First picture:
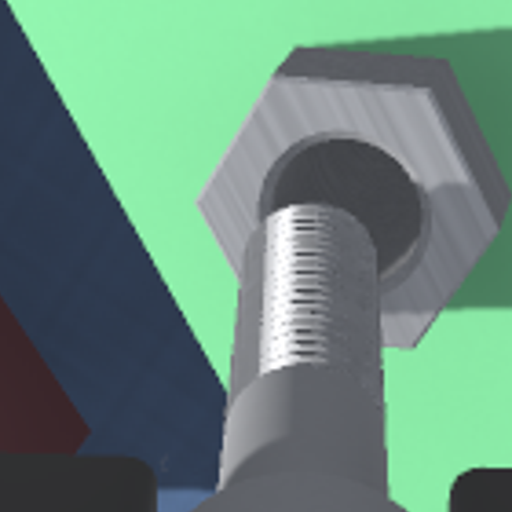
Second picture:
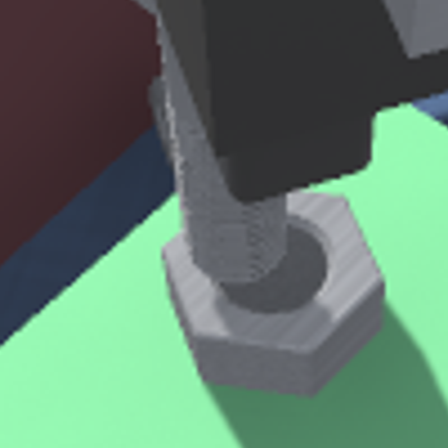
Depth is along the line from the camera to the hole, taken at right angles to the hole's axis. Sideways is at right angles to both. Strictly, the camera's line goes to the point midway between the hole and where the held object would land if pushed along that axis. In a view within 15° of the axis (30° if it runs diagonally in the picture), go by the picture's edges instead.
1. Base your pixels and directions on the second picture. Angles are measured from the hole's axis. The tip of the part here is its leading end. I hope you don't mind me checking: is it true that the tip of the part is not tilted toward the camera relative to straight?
Yes
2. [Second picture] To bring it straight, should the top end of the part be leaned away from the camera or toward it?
Lean it 11 degrees away from the camera.
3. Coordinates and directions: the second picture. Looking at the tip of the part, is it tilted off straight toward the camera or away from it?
Away
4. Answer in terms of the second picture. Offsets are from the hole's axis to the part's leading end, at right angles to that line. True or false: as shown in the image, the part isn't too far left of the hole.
False
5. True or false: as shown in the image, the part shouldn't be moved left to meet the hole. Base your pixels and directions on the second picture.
True
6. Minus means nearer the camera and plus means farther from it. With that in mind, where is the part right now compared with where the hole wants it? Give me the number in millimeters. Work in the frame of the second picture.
+1.4 mm
